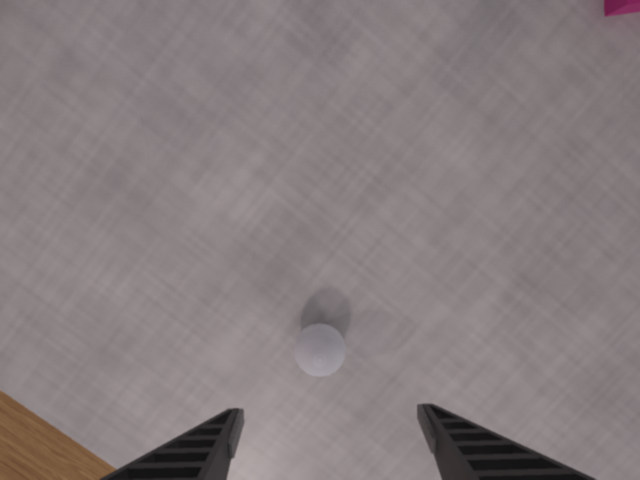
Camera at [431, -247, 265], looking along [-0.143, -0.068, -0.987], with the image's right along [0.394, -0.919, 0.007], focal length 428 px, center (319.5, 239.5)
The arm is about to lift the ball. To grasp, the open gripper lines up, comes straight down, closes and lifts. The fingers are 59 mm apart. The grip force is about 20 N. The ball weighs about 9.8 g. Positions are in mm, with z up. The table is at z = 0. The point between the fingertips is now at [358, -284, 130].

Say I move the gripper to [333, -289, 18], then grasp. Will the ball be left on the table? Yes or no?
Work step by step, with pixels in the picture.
Open fingertips: [268, 349] and [364, 347]
Their height above the table: 18 mm
Way in: clear.
The fingers overlap it by 14 mm from their tips.
Width at the pads: 30 mm
Once gripped, the pads press on it about 10° from head-on.
Weight: about 9.8 g
Center of mass: [319, 349], 2 mm horizontally from the middle of where it's gripped
The pads can hold that.
Answer: No

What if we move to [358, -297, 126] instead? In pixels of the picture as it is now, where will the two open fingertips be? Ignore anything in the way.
[280, 423] and [448, 419]

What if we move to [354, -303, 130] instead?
[292, 445] and [462, 441]

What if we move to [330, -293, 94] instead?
[255, 431] and [390, 427]

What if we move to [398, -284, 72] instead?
[297, 270] and [424, 267]

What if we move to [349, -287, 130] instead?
[243, 442] and [414, 437]

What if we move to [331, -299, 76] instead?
[271, 411] and [395, 408]
